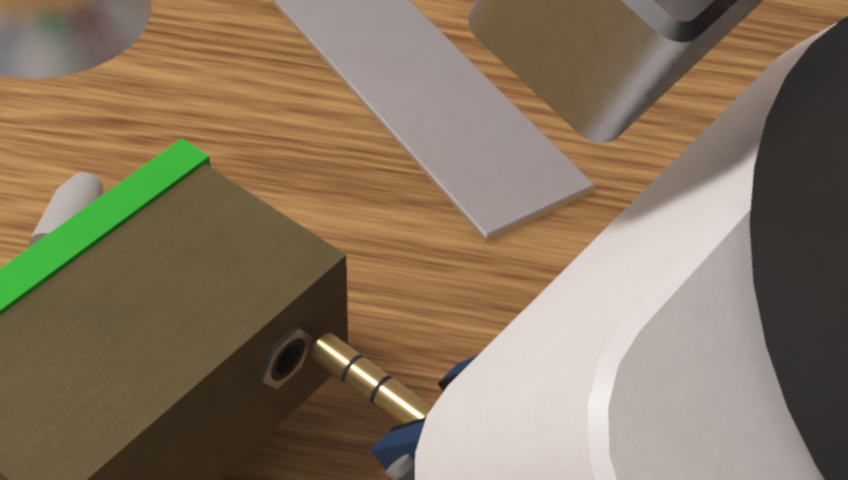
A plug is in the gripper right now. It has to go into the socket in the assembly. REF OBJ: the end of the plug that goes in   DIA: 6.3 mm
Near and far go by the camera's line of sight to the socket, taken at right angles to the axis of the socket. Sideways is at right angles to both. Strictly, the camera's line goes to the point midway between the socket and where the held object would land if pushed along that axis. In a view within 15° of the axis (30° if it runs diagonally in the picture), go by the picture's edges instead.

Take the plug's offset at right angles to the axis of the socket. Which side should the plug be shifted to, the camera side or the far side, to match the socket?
The camera side, 5.1 mm.

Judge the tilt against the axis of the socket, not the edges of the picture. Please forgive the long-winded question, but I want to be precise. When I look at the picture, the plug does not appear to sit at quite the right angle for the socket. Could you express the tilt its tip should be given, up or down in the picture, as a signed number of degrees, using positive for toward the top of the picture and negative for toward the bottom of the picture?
-2°

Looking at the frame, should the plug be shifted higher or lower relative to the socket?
Lower
